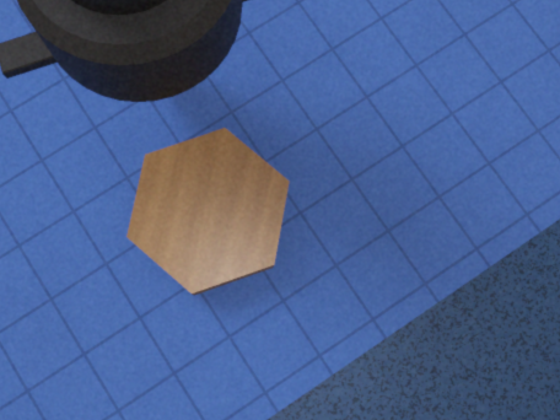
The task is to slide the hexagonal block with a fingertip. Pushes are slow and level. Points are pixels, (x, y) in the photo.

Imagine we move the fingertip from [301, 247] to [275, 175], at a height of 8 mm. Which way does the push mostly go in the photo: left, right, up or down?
up

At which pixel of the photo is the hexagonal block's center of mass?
[209, 211]

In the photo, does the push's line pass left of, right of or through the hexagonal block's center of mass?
Right of it

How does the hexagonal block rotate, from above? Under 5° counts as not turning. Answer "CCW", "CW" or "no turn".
CCW
